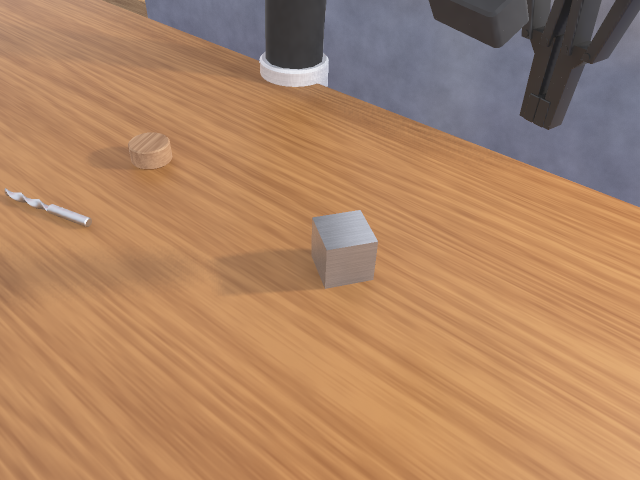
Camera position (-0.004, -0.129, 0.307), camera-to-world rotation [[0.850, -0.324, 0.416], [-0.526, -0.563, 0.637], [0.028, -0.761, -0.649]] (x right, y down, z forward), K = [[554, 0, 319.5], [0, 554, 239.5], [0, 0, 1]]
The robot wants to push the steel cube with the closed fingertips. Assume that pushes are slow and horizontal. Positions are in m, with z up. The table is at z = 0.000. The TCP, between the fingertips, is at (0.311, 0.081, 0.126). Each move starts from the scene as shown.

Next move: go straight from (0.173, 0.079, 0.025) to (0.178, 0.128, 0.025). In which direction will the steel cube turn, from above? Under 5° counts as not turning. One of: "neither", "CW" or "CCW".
CW

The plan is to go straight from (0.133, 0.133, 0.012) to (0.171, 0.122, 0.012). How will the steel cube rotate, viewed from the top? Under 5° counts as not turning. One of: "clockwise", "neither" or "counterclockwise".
counterclockwise

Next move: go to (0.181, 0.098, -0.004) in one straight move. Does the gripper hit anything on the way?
Yes

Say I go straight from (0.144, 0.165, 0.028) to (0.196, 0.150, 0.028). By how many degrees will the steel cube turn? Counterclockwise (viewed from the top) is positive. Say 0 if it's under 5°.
-40

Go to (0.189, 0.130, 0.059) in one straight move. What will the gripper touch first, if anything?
Nothing

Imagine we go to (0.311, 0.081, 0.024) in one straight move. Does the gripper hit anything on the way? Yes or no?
No

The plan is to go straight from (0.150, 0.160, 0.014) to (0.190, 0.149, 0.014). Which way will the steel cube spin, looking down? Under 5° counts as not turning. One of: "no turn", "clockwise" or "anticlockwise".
clockwise

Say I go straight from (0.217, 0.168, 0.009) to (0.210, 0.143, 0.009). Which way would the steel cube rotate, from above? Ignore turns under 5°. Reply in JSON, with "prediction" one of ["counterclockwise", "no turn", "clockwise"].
{"prediction": "clockwise"}

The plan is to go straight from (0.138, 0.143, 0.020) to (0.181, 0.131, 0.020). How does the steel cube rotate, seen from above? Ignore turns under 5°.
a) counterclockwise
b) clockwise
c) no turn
a
